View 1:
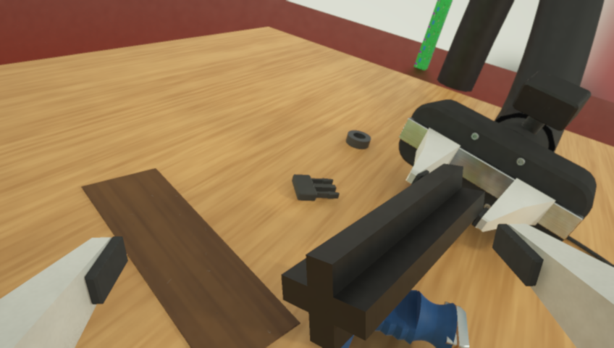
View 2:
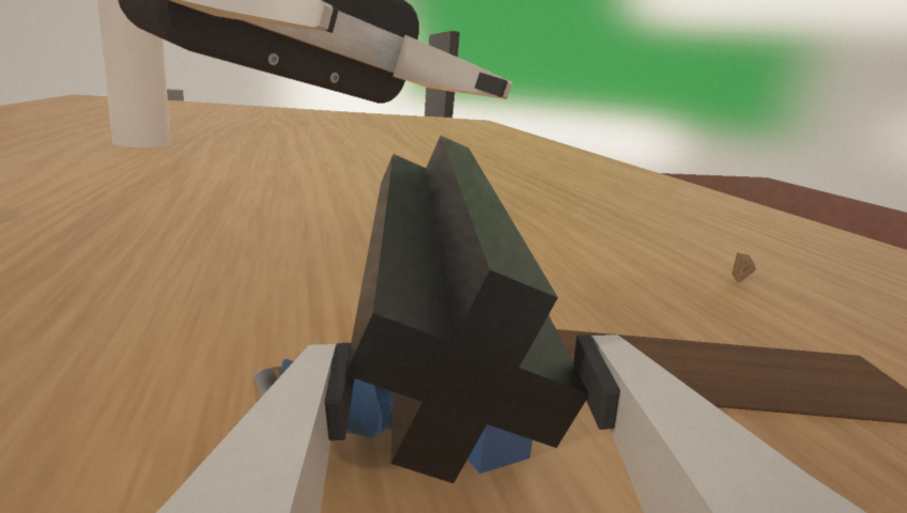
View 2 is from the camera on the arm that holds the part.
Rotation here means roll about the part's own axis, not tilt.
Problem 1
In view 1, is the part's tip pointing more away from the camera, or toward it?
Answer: Toward
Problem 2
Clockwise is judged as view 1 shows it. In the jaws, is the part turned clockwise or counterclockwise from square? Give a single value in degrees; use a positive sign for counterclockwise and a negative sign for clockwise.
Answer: +25
